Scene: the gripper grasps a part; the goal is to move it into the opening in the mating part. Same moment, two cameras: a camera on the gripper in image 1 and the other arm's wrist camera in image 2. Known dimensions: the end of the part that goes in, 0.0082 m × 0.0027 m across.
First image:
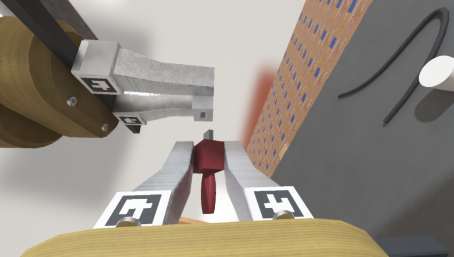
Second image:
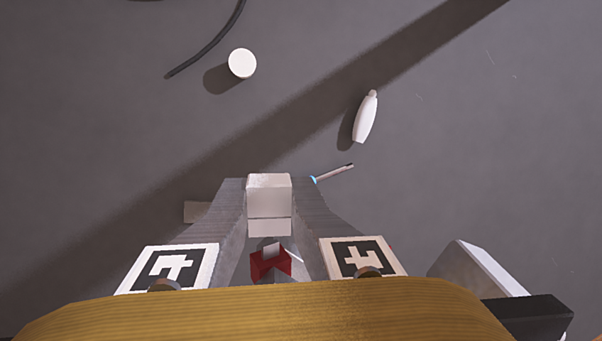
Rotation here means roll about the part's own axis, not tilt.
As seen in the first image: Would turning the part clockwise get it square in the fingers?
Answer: no
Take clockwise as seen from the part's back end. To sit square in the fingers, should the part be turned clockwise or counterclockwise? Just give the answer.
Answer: counterclockwise
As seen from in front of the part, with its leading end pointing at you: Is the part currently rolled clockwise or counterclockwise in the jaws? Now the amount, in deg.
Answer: 24° counterclockwise
